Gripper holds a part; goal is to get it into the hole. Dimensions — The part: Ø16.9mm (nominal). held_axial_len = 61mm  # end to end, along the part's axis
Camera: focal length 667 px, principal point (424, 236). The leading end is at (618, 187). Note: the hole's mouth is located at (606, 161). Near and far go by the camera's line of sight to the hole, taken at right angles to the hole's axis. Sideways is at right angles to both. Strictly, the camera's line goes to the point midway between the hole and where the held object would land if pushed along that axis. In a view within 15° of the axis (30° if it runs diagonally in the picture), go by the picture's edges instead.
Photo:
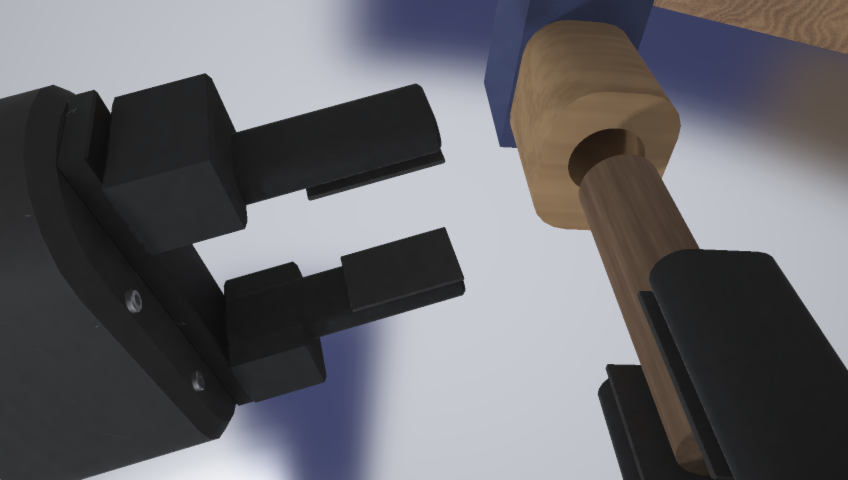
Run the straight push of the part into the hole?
Yes. It's lined up and straight, so guide it straight in.
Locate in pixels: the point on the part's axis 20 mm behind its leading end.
(647, 250)
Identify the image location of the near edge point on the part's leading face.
(605, 159)
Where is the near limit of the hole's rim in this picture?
(593, 133)
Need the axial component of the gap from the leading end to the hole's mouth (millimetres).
9.8 mm
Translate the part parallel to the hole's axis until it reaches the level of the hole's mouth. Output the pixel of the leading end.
(606, 161)
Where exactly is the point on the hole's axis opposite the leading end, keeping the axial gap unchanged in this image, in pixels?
(618, 187)
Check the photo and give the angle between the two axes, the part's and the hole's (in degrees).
0.1°
